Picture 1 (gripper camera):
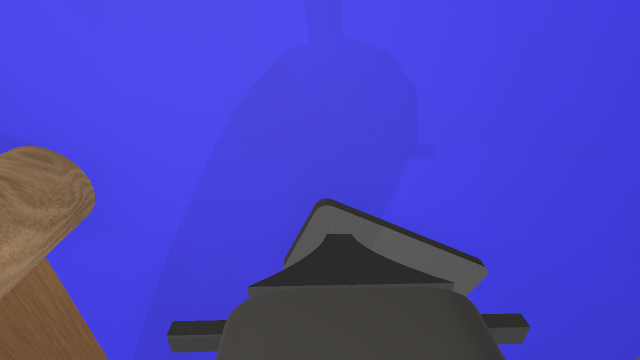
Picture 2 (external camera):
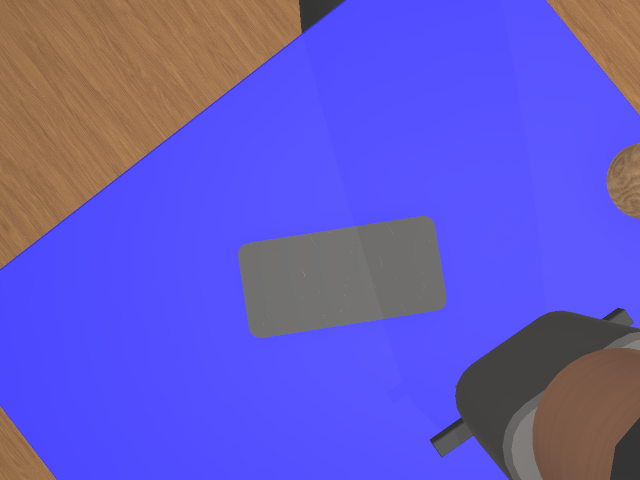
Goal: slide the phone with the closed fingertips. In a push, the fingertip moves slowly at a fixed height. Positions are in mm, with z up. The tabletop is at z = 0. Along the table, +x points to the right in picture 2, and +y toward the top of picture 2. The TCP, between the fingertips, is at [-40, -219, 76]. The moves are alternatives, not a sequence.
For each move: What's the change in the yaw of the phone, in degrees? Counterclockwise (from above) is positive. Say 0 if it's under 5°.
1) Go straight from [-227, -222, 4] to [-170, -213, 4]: 8
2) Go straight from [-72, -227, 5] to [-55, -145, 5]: 32
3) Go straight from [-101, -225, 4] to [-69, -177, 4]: 19
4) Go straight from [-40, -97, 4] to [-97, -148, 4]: -13
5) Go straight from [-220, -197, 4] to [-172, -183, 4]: 0
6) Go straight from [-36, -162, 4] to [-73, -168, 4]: 0
